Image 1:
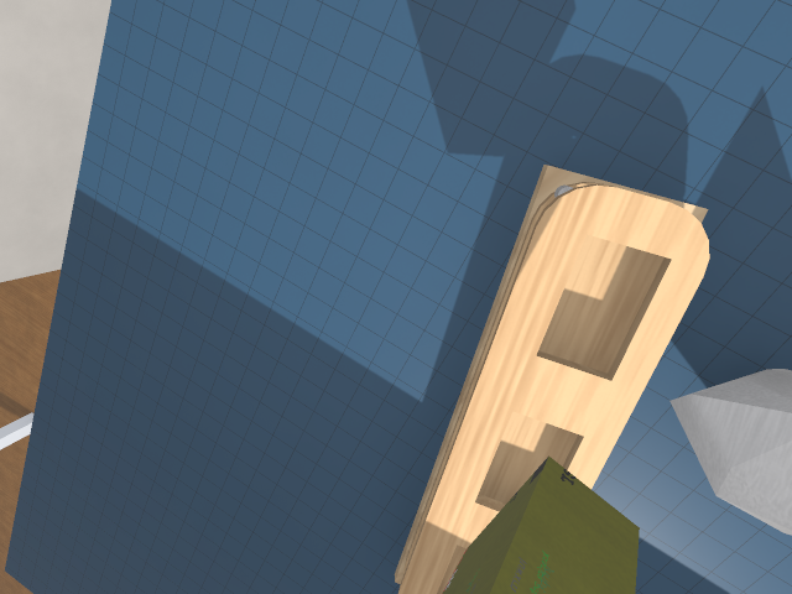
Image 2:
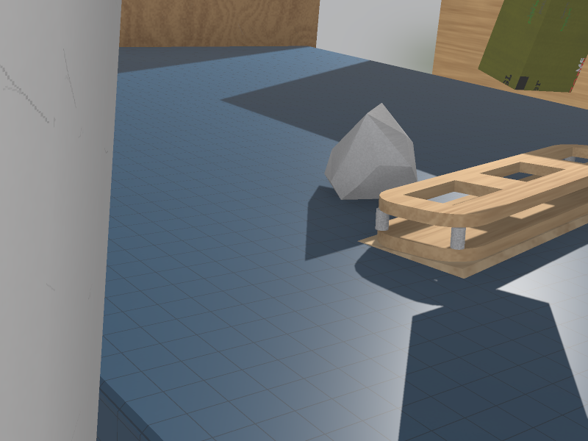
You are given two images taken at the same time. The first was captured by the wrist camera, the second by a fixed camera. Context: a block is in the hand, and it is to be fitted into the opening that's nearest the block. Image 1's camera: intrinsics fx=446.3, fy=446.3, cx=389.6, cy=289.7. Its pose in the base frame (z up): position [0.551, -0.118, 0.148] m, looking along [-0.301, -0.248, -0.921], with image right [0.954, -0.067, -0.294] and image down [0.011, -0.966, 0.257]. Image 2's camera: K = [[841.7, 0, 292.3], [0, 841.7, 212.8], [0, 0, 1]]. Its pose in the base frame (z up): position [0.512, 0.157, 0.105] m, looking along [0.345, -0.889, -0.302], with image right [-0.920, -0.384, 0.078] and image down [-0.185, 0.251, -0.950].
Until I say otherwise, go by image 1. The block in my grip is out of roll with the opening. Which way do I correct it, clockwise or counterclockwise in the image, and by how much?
Counterclockwise, by 12°.
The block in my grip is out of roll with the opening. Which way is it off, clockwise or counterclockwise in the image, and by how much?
Clockwise, by 12°.
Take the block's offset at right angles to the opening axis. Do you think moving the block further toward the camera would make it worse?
Yes
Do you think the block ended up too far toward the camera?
Yes
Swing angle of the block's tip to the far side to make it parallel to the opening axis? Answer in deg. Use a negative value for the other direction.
-7
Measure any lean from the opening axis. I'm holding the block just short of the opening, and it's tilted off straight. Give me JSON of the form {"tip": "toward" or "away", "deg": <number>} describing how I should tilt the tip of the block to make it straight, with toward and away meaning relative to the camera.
{"tip": "toward", "deg": 7}
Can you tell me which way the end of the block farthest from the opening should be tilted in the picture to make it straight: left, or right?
Right
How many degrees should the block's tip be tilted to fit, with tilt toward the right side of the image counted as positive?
-17°
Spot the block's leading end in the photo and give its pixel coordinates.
(543, 539)
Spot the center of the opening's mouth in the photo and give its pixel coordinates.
(526, 471)
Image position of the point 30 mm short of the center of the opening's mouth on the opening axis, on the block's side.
(533, 548)
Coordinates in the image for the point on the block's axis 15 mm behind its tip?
(526, 588)
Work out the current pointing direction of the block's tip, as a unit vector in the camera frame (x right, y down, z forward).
[0.51, -0.18, 0.84]
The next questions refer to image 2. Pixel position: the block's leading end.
(524, 81)
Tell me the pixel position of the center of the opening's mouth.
(523, 171)
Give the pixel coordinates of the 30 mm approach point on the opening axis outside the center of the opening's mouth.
(530, 102)
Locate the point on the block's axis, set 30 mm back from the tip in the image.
(553, 10)
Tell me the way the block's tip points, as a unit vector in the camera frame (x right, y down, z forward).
[-0.26, 0.86, 0.43]
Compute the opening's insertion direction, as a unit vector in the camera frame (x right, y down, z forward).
[-0.03, 0.97, 0.26]
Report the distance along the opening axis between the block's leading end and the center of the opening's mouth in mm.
40.2 mm
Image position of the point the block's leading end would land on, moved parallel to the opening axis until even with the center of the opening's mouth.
(515, 176)
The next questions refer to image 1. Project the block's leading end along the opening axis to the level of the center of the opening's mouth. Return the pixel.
(531, 435)
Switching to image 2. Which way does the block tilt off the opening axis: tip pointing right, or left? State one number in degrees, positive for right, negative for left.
-16
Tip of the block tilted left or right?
Left
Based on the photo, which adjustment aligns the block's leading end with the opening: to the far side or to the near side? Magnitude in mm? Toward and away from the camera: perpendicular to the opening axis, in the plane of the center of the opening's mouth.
Far side, 12.9 mm
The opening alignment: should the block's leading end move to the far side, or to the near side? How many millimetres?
Far side, 12.9 mm
